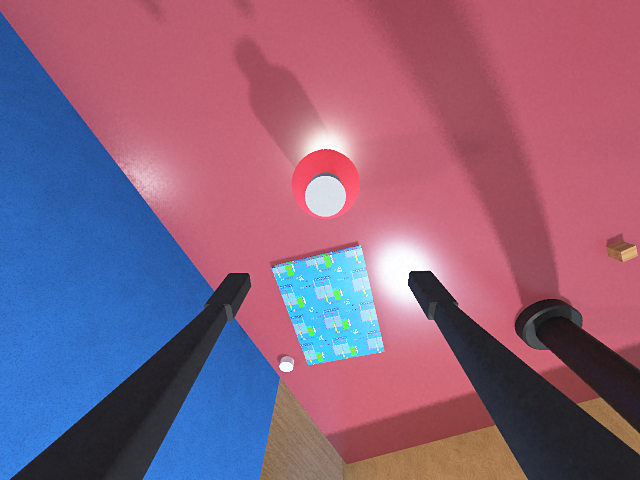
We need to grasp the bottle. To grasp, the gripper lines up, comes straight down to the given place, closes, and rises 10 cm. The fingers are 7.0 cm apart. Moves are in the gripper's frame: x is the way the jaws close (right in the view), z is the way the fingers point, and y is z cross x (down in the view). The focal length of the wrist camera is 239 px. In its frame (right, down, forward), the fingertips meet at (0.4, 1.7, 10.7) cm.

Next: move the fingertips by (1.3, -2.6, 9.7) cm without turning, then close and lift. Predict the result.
It's held firmly, and lifts cleanly.
